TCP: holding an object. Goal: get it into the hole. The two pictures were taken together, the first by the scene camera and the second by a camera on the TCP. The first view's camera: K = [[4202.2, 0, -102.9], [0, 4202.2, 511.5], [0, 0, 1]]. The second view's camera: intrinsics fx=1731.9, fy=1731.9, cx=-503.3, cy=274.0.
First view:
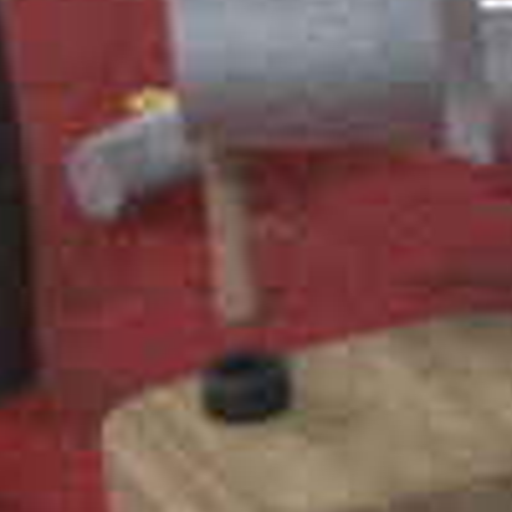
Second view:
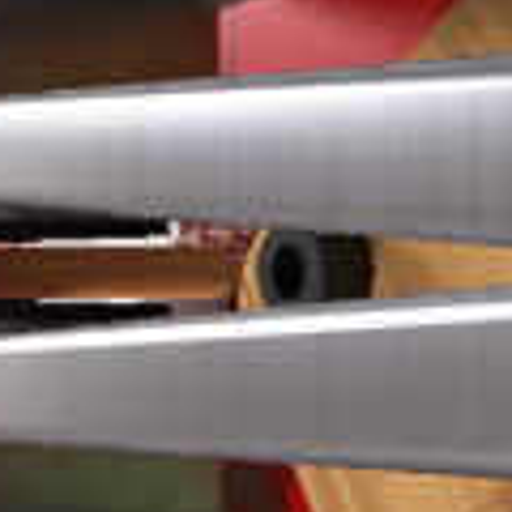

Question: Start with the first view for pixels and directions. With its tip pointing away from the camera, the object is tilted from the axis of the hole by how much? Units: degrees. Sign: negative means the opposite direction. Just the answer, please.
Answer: 0
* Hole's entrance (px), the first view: (244, 367)
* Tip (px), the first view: (241, 325)
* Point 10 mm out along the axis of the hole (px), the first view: (237, 299)
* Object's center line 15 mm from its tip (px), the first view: (232, 222)
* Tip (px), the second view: (236, 271)
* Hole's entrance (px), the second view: (288, 271)
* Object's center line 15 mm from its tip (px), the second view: (106, 271)
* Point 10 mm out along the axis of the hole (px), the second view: (202, 271)
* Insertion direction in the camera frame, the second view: [0.99, 0.00, 0.17]
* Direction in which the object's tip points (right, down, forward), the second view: [0.98, 0.00, 0.17]
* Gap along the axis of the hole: 6.2 mm
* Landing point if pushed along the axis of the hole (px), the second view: (289, 271)
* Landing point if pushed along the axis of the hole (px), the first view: (245, 367)
